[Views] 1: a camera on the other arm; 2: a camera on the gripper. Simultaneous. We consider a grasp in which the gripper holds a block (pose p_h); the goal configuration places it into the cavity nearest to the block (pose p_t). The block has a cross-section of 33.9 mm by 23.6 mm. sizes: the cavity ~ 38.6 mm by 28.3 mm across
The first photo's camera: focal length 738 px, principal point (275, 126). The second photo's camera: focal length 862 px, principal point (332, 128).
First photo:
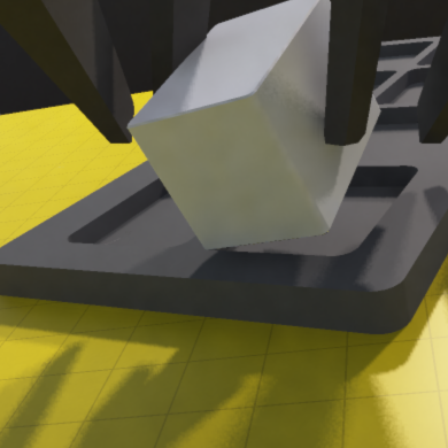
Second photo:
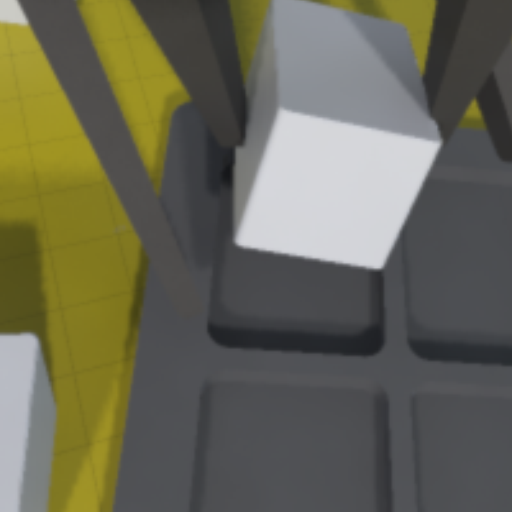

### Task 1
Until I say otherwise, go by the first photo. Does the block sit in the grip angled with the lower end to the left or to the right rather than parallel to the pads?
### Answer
Right
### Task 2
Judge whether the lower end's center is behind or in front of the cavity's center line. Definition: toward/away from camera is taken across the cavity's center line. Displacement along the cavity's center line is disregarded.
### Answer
In front
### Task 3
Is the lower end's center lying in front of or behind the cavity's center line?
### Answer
In front
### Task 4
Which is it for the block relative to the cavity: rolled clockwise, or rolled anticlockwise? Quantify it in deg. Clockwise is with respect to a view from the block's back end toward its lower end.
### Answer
1 degree anticlockwise
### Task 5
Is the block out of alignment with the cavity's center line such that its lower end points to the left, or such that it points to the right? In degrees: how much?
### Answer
16 degrees right
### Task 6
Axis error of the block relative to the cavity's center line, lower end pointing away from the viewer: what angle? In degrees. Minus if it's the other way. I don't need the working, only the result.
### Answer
10
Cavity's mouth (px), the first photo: (317, 204)
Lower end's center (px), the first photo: (297, 176)
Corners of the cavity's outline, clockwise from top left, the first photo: (196, 249), (293, 167), (422, 165), (350, 257)
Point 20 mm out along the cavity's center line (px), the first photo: (298, 99)
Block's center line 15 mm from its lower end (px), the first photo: (258, 105)
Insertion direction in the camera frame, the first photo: [0.18, 0.95, 0.26]
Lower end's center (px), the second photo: (303, 186)
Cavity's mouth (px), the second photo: (299, 244)
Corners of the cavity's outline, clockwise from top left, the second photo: (224, 145), (378, 159), (386, 358), (205, 346)
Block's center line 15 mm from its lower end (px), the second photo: (330, 114)
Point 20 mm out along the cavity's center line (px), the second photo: (316, 176)
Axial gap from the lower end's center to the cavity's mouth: 7.9 mm
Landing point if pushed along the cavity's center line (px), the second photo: (297, 212)
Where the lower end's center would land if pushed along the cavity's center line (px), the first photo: (305, 218)
